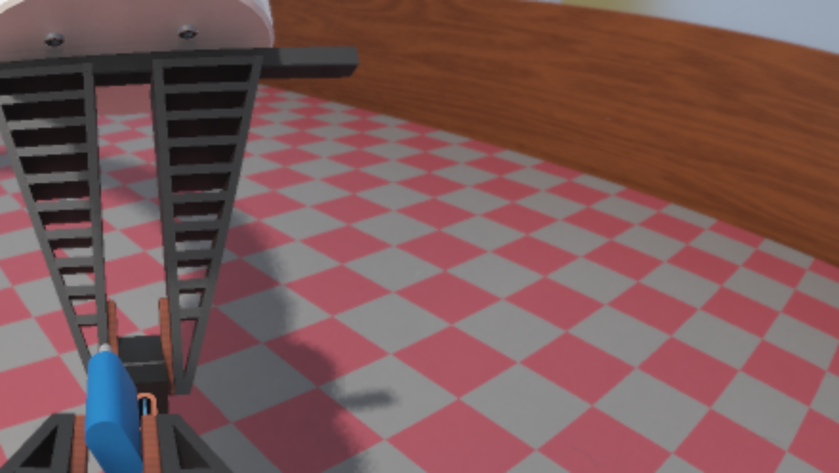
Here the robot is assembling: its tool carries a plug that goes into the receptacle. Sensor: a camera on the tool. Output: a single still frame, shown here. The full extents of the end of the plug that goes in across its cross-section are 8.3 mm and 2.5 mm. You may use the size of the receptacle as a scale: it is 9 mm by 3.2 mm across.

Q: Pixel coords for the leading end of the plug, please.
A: (112, 361)
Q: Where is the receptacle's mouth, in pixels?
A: (145, 413)
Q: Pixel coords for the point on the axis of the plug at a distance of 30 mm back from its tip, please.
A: (114, 447)
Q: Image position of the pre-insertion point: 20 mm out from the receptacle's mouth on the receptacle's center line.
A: (150, 467)
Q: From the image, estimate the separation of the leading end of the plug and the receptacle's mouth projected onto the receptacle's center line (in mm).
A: 13.0 mm
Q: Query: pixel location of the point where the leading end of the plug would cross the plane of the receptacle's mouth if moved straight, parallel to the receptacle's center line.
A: (111, 331)
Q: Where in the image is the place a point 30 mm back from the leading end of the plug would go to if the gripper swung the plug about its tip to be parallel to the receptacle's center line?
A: (114, 453)
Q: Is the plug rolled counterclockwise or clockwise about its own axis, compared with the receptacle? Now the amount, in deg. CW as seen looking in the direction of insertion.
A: Counterclockwise, 23°
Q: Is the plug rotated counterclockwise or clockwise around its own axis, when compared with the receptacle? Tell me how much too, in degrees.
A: Counterclockwise, 23°
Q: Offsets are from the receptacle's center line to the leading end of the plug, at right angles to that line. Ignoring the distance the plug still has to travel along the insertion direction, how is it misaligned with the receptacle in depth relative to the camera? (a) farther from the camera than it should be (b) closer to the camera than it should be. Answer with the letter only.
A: b
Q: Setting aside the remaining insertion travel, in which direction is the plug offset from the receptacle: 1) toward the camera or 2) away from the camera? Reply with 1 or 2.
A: 1
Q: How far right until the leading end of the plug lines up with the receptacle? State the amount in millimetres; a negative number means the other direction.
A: 6.2
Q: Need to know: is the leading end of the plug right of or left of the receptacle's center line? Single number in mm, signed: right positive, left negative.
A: -6.2
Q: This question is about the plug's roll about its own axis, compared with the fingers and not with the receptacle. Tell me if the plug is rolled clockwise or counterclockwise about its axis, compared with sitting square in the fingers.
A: Counterclockwise
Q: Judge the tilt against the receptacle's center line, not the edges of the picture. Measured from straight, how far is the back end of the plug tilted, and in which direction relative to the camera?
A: 2°, toward the camera
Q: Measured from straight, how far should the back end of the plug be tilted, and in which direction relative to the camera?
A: 2°, away from the camera
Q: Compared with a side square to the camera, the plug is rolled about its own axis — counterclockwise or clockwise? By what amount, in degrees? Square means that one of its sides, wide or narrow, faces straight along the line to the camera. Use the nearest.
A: Counterclockwise, 26°
